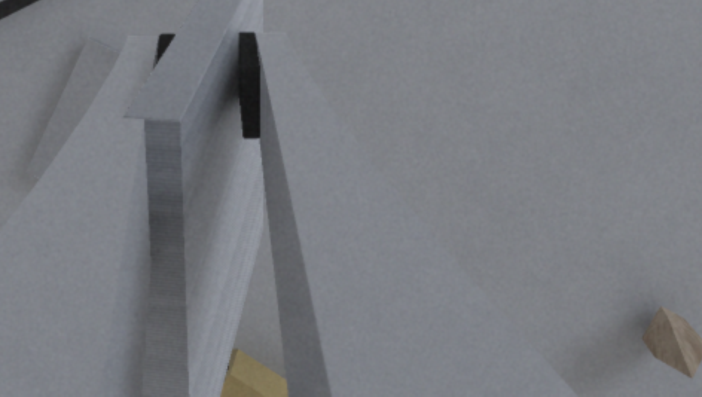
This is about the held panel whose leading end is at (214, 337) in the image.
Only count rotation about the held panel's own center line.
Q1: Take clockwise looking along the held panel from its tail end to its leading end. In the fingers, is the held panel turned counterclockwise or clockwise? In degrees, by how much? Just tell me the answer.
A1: clockwise, 11.4°
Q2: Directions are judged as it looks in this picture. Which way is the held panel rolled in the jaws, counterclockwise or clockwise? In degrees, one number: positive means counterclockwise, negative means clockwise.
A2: -11.4
